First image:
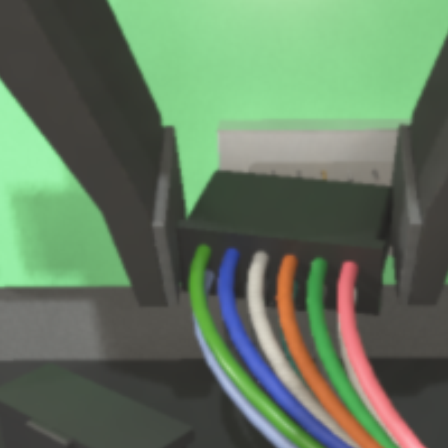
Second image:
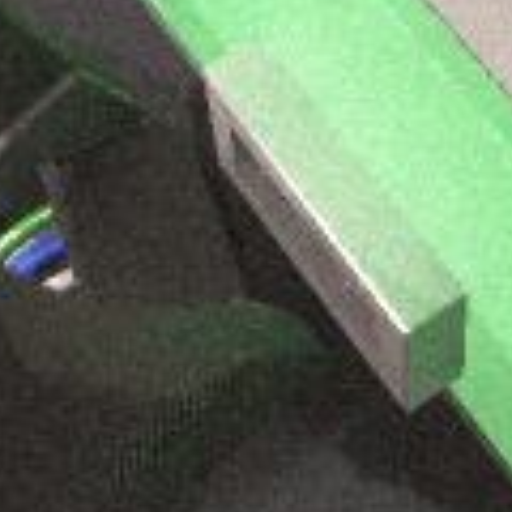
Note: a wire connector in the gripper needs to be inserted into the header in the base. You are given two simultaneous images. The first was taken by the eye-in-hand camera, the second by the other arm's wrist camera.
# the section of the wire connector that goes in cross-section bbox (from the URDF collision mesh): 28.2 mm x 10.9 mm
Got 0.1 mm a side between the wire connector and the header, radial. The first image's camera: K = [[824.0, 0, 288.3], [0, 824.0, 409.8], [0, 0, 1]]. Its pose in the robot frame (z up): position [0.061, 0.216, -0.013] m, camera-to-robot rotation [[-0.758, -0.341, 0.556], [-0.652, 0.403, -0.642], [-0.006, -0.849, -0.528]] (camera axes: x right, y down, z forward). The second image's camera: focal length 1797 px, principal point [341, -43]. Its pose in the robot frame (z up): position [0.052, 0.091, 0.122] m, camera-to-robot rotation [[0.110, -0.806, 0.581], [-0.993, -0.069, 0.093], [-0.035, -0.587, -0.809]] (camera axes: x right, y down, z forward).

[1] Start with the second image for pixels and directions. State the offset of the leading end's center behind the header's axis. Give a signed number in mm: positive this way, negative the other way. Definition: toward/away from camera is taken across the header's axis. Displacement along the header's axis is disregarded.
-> 2

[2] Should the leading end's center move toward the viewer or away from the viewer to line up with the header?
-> Toward

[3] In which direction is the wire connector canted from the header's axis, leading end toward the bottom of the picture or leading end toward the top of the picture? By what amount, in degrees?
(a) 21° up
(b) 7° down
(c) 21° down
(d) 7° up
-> b

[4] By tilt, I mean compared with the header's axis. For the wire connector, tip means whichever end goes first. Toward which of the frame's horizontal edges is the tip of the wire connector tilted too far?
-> Toward the bottom edge

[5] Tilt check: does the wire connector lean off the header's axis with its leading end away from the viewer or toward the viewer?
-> Toward

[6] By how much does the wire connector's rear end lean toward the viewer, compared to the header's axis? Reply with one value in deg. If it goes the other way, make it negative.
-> -19

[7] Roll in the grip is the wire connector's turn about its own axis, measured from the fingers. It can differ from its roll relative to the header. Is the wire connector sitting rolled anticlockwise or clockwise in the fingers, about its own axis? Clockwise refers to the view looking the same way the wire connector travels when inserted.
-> Anticlockwise

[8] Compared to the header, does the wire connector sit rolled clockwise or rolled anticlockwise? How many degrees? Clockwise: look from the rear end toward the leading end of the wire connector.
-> 0°

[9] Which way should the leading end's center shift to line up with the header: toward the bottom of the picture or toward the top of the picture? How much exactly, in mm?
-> Down, 5 mm

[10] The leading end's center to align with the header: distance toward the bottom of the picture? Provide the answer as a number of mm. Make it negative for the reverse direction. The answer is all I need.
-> 5
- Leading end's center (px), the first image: [302, 208]
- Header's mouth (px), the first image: [338, 196]
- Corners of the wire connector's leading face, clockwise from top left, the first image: [212, 167], [395, 185], [391, 247], [219, 228]
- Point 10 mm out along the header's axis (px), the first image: [341, 217]
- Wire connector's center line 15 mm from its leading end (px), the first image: [279, 264]
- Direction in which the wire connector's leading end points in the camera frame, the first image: [0.23, -0.70, 0.67]
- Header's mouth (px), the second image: [303, 240]
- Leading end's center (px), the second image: [231, 228]
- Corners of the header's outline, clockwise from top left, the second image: [228, 122], [377, 317], [379, 361], [236, 172]
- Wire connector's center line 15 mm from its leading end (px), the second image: [107, 287]
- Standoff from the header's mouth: 6 mm
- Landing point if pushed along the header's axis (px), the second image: [273, 202]
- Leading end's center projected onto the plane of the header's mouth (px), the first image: [302, 196]

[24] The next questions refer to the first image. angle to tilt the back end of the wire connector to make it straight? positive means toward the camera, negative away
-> +12°

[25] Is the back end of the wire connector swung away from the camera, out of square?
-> Yes
